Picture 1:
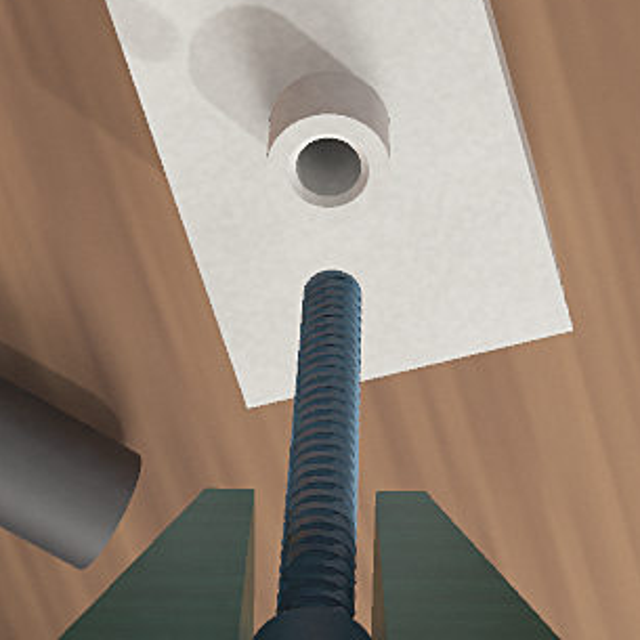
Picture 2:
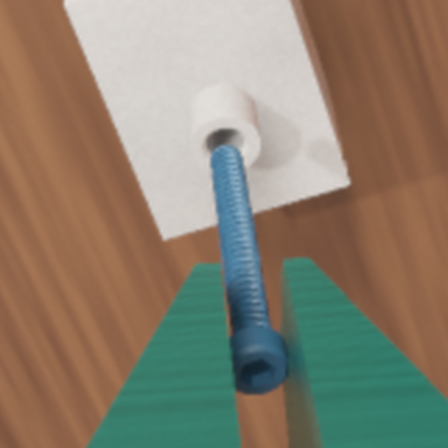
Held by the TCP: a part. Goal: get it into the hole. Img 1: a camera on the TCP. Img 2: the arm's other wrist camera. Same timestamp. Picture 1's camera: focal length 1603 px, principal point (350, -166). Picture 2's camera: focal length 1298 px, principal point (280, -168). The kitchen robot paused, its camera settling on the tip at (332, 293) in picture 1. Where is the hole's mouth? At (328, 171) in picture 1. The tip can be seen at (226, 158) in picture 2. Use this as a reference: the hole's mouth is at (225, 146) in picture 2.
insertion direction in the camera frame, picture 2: [-0.10, -0.41, 0.91]
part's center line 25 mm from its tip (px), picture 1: (317, 582)
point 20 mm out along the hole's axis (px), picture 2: (237, 261)
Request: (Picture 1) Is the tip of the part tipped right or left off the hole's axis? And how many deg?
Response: right, 1.3 degrees
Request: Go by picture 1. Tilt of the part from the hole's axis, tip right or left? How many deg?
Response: right, 1.3 degrees
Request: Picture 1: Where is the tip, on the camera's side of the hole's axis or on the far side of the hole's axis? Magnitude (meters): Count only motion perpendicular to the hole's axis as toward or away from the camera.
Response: far side, 0.005 m
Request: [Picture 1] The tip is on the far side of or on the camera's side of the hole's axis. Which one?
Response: far side
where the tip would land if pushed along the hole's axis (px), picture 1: (333, 229)
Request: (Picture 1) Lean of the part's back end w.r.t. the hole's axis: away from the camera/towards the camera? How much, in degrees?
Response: away, 1.5 degrees
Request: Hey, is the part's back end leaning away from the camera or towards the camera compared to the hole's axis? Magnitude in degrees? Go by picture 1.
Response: away, 1.5 degrees
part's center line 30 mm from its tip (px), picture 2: (254, 352)
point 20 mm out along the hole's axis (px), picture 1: (324, 341)
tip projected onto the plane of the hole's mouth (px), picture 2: (221, 116)
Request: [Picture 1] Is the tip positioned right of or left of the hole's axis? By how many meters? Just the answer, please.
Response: 0.000 m
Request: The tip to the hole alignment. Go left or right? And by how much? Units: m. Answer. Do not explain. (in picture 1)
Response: 0.000 m
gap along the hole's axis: 0.008 m
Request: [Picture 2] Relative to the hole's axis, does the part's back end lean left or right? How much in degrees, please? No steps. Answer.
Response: right, 1.5 degrees
